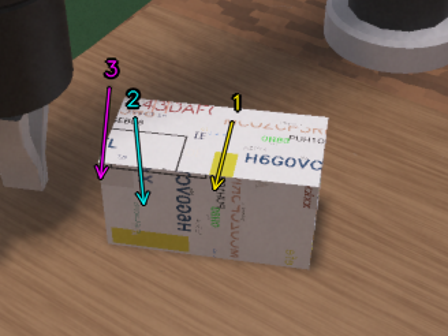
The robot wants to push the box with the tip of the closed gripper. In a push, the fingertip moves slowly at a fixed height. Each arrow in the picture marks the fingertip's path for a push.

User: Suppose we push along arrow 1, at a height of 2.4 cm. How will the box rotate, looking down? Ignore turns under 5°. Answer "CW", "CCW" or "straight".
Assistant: straight
